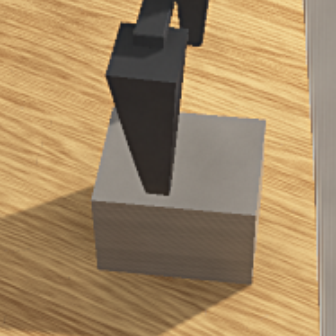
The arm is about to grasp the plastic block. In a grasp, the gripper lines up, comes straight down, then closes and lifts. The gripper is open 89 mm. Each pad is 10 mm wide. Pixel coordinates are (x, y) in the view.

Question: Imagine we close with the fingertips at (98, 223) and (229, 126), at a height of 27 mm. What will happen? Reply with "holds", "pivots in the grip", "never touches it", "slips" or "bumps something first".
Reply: bumps something first
